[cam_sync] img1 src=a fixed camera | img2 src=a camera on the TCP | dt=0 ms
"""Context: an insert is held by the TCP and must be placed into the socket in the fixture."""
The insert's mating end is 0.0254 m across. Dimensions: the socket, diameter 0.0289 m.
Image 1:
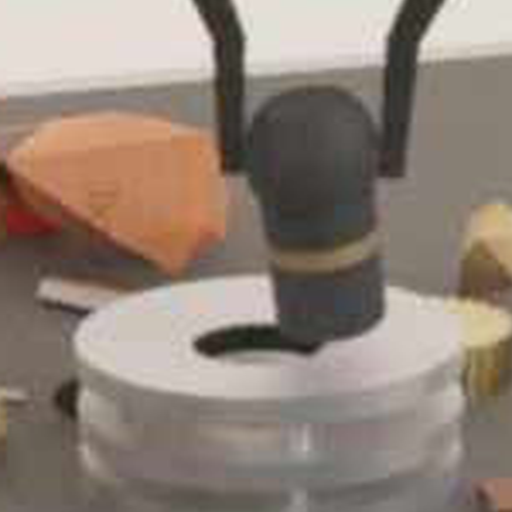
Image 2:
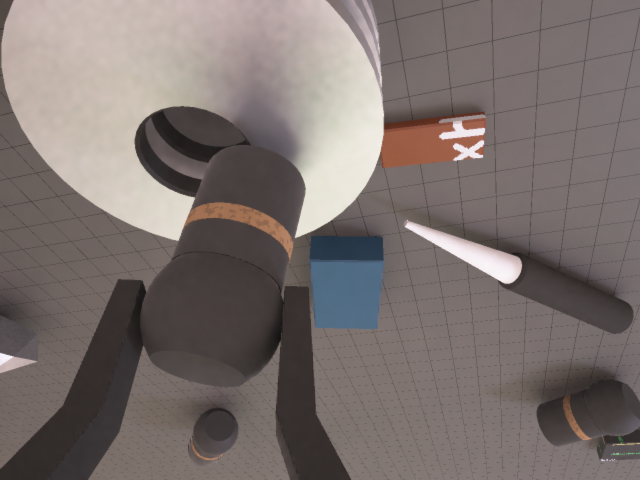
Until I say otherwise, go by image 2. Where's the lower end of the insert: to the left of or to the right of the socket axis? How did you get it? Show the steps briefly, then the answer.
Tip at [257, 178], socket at [195, 156]
Gap along the axis ≈ 5.7 mm
Pushed straight in, it lands at [260, 163]
Its miss has a component of 64.5 px to the right
Scale that way ≈ 3.93 px/mm
Offset = 64.5 / 3.93 = 16.4 mm
=> right
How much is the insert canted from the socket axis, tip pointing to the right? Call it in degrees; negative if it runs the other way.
5
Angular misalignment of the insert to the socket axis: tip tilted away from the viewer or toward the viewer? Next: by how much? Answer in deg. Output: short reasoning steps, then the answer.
If it were straight, the insert would be seen about 44° from end-on
It's seen about 53° from end-on
Its tail end leans 53 - 44 = 9° away from the viewer, so its tip points toward the viewer
=> 9° toward
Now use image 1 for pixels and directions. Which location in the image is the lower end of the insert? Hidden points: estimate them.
[332, 319]
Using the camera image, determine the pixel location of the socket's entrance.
[258, 343]
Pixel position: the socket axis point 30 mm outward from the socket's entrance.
[257, 212]
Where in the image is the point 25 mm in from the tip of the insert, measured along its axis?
[319, 215]
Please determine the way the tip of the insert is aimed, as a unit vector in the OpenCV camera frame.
[0.16, 0.79, 0.59]
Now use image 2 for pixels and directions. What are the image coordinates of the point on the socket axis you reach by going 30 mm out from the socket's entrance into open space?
[168, 245]
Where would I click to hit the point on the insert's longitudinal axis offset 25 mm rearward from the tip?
[231, 262]
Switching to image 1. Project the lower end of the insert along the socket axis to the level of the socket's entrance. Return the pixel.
[331, 344]
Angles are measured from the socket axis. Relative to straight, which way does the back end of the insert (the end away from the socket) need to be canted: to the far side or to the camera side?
Far side
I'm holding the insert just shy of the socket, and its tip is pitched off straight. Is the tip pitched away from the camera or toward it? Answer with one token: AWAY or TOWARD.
AWAY
